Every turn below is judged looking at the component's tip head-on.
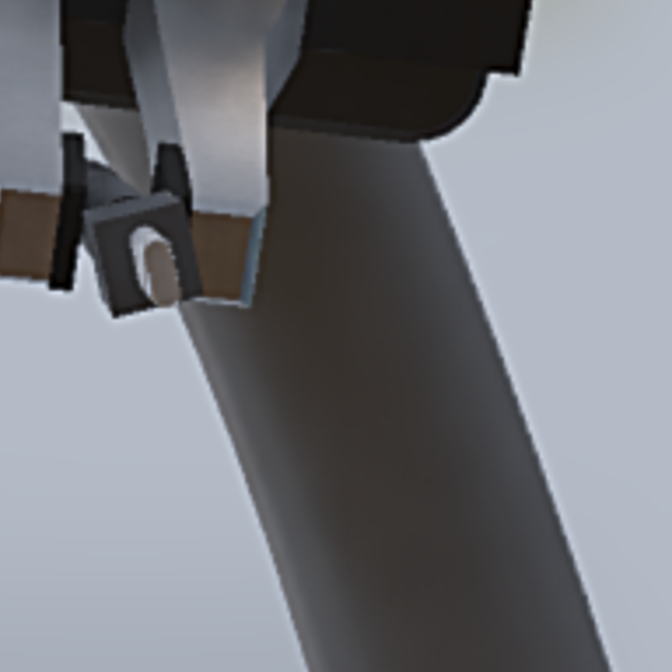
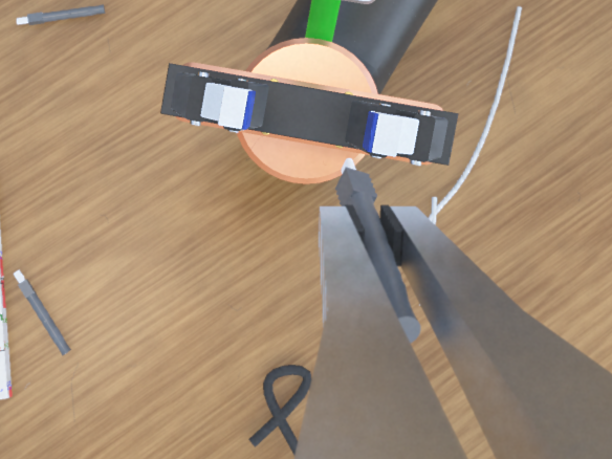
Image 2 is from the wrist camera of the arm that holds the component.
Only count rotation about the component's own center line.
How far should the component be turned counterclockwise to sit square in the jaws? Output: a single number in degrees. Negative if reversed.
-20

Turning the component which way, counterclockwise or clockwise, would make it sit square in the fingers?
clockwise
